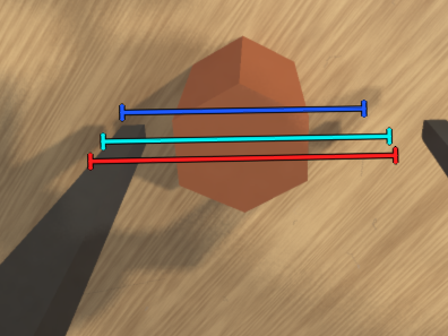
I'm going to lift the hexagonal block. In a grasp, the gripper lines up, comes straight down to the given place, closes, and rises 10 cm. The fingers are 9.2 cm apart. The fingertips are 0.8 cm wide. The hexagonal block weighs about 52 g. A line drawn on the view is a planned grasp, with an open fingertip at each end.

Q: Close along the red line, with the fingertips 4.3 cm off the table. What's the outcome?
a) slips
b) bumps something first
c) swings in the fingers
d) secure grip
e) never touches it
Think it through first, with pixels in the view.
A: Open fingertips: (90, 161) and (395, 155)
Way in: clear.
Between the pads: nothing. They close 0.2 cm short of it.
Answer: e
